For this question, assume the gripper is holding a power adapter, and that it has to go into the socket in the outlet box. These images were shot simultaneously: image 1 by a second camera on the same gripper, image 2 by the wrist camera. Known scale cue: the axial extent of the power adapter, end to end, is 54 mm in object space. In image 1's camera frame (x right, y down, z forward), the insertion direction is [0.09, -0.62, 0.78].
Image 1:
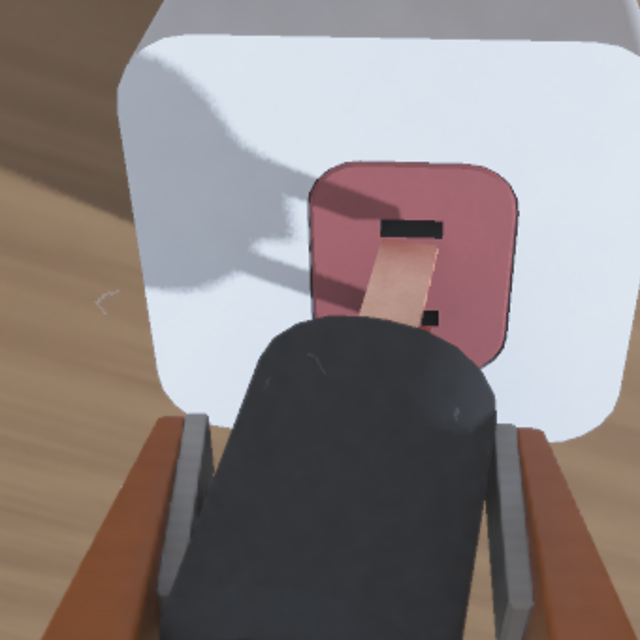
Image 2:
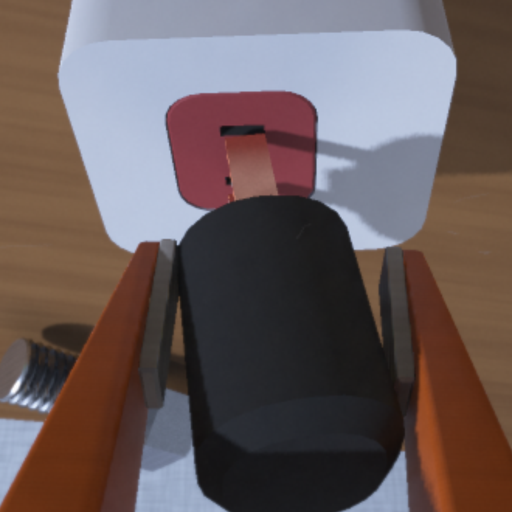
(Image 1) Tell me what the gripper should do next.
Tilt the power adapter's tail end 7° right and 7° closer to the camera, pivoting on its tip. Then push it straight in.
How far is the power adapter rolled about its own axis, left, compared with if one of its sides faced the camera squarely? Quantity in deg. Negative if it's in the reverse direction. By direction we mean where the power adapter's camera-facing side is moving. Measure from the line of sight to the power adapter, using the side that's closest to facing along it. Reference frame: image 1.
+9
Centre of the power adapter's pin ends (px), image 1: (407, 287)
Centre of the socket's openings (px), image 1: (410, 274)
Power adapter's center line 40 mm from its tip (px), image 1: (333, 570)
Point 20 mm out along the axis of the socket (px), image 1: (403, 383)
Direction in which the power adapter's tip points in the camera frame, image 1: [0.21, -0.70, 0.69]
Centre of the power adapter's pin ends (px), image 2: (245, 166)
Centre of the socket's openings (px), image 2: (244, 156)
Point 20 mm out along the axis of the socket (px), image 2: (244, 257)
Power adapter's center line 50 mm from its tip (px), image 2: (298, 448)
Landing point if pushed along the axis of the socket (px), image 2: (245, 155)
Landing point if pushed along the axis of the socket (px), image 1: (408, 275)
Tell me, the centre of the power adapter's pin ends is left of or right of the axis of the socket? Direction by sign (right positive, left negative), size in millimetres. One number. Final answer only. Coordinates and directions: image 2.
+0.2
